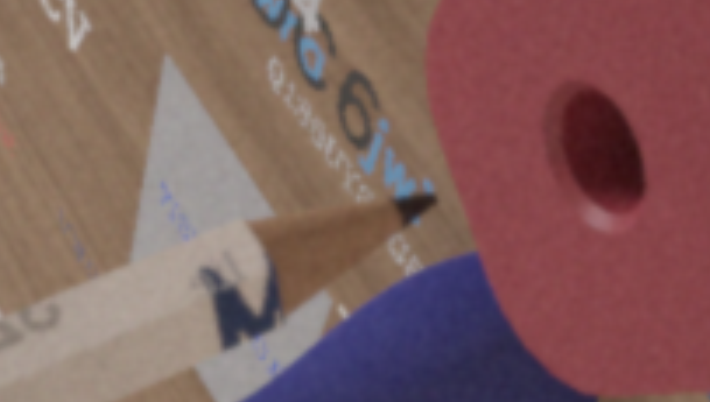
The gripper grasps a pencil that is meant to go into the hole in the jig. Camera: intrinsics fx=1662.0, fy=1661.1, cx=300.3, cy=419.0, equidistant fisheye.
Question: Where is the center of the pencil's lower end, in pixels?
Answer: (434, 197)

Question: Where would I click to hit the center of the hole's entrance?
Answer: (592, 156)

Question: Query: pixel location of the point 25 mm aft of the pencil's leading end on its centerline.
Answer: (46, 363)

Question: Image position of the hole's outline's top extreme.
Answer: (568, 94)

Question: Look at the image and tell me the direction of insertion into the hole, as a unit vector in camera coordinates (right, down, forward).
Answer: [0.85, -0.37, 0.38]

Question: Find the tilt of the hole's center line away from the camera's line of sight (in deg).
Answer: 54.8°

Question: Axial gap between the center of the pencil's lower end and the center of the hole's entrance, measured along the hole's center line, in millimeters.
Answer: 11.0 mm

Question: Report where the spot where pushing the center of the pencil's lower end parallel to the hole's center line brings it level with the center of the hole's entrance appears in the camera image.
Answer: (579, 142)

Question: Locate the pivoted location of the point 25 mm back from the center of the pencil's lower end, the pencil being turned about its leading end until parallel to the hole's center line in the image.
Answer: (43, 351)

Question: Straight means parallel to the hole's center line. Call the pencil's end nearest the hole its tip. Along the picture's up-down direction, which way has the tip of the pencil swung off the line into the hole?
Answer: Upward

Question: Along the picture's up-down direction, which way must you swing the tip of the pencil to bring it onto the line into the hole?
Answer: Downward

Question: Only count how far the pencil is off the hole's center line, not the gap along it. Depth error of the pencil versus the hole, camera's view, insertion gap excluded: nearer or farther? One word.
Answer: farther

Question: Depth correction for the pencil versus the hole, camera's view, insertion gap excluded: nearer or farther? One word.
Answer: nearer

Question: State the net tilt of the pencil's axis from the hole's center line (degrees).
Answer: 1.7°
